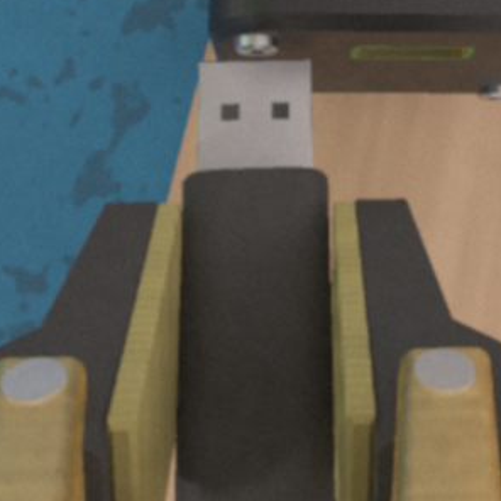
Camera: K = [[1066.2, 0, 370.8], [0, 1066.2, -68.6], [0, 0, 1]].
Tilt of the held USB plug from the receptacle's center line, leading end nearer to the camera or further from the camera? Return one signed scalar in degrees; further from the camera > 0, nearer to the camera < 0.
4

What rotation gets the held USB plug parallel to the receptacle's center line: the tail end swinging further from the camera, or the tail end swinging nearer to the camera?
Further

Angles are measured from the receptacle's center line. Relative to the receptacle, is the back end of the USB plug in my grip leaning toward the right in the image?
Yes

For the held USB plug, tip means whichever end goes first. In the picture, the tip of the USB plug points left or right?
left

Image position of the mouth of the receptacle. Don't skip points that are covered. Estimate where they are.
[411, 52]

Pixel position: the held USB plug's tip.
[255, 64]

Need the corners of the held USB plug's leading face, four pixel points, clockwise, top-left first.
[199, 60], [311, 58], [310, 69], [202, 71]

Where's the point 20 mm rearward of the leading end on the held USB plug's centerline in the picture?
[256, 254]

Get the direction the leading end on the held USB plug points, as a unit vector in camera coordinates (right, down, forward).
[-0.04, -0.92, 0.38]

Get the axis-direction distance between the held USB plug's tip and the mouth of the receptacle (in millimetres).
1.6 mm

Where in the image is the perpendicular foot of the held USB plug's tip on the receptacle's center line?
[411, 66]

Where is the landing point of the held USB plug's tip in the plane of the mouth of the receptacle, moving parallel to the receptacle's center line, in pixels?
[256, 50]
